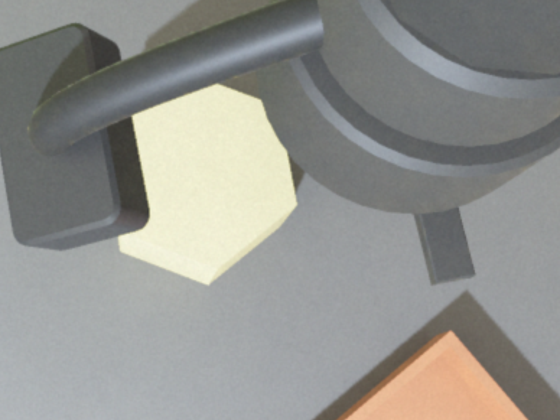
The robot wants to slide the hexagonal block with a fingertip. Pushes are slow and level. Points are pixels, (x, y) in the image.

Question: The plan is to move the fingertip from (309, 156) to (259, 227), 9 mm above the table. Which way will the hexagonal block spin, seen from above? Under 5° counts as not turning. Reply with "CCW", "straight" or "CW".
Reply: CW
